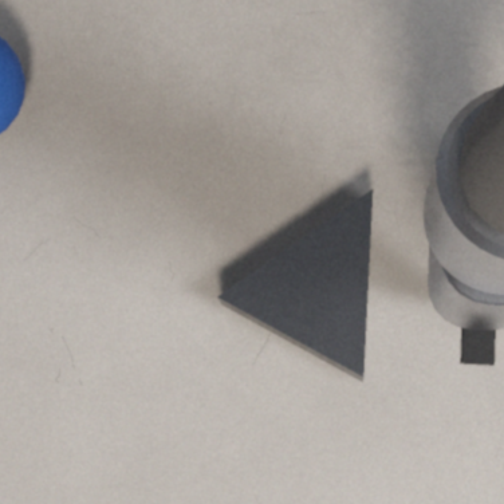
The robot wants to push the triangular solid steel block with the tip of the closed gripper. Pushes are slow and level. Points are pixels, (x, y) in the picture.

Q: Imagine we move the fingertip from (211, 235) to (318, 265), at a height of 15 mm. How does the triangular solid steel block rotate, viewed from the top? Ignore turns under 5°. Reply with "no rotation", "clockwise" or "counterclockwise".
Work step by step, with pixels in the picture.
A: In the picture, it goes mostly right.
The center of mass is at (318, 291).
The push's line passes above the center of mass.
Pushing right, above the center of mass, turns it clockwise.
Answer: clockwise
